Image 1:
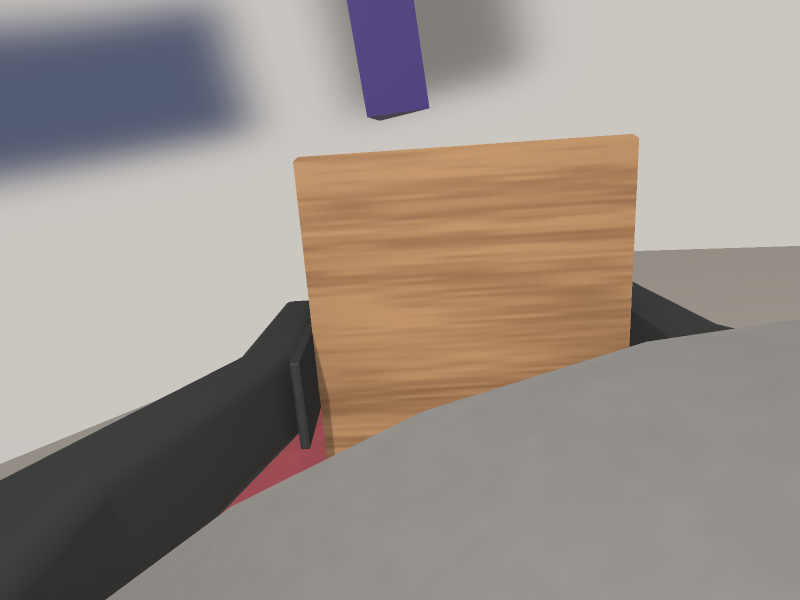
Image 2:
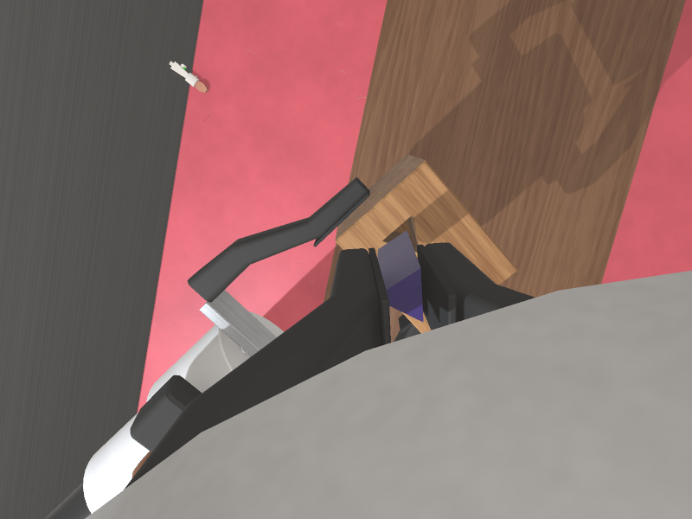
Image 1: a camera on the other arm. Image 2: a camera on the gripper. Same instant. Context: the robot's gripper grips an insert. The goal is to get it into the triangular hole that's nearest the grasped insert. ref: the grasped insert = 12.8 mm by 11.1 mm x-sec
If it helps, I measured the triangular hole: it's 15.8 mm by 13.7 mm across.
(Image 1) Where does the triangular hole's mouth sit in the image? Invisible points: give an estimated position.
(395, 152)

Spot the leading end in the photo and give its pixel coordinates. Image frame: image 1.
(392, 115)

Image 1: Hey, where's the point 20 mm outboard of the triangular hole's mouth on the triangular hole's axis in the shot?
(388, 47)

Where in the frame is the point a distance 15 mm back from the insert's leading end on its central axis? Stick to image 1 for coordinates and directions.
(378, 32)

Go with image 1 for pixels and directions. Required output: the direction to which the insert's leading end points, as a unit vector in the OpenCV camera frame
[0.17, 0.95, 0.25]

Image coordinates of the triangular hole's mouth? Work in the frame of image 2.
(405, 236)

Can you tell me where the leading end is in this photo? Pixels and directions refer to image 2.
(397, 247)

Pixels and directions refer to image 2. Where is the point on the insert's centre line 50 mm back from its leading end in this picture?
(402, 278)

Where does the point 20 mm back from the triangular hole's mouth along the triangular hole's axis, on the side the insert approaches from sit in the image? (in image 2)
(411, 248)

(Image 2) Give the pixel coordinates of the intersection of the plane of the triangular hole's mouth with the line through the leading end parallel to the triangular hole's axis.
(396, 243)

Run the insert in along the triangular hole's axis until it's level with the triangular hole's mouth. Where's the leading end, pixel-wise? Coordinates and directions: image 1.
(394, 152)

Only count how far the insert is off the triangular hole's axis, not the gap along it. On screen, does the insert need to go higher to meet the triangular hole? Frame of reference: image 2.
Yes

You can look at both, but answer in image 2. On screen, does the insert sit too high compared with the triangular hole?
No

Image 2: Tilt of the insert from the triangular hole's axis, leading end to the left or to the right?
right

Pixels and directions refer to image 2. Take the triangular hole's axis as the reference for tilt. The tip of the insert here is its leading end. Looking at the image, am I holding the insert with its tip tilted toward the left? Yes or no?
No

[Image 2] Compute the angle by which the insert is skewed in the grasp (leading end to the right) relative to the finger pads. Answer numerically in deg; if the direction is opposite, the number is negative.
5

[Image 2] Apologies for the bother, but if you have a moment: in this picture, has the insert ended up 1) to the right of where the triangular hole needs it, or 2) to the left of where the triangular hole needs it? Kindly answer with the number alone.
2

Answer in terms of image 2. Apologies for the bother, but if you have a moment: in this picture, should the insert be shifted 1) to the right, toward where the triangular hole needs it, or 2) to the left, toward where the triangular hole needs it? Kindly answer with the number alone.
1

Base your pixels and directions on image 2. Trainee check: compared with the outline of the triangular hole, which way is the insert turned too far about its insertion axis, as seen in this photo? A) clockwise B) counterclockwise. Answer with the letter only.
A

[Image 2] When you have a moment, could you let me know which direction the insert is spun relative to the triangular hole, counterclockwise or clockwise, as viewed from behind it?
Clockwise

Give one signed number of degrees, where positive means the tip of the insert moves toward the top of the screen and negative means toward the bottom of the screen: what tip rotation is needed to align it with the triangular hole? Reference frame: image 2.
4

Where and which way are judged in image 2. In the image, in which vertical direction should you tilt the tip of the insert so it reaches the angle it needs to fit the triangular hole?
Up

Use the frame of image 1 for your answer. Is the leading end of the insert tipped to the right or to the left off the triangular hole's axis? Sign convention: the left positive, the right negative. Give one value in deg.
-6

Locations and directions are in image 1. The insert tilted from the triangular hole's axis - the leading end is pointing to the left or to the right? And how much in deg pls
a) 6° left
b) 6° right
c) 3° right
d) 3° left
b
